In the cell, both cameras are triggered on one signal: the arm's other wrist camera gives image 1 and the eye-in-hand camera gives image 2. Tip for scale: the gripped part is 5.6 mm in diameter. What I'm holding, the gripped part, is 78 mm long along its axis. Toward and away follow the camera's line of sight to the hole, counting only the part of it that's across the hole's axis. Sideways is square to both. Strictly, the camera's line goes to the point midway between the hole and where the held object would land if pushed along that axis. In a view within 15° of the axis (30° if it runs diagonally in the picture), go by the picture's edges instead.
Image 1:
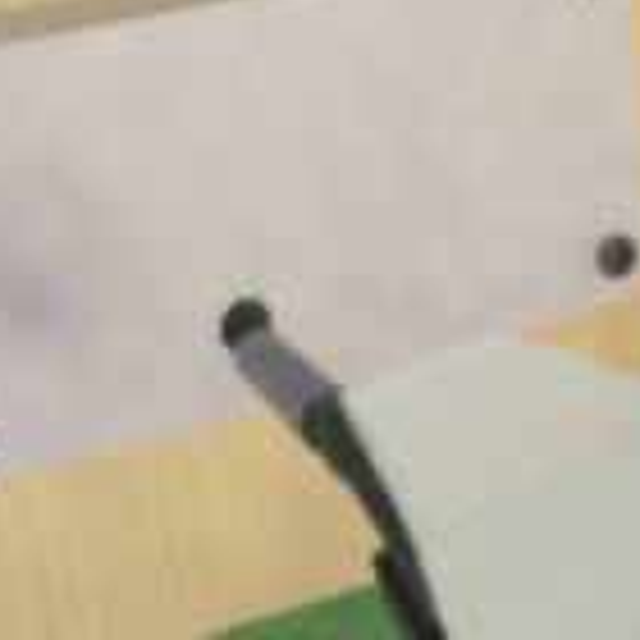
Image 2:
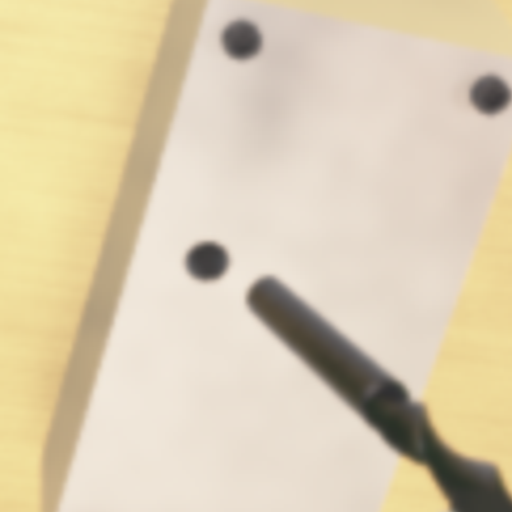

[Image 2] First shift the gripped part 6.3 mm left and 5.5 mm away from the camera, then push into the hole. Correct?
Not yet. Swing the gripped part's tail end 15° left and 12° away from the camera, pivoting on its leading end. Then make that move, and slide it straight in.
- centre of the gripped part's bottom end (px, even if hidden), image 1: (260, 356)
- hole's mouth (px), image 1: (245, 325)
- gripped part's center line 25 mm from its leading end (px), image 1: (311, 404)
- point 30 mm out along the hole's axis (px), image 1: (393, 392)
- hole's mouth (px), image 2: (207, 261)
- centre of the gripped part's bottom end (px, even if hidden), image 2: (265, 296)
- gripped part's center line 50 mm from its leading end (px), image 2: (459, 471)
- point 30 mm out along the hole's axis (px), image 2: (237, 403)
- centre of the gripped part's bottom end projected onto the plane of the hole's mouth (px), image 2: (244, 217)
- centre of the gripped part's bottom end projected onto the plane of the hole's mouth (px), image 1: (176, 316)
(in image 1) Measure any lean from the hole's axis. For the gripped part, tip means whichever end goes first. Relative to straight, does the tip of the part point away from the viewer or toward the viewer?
away
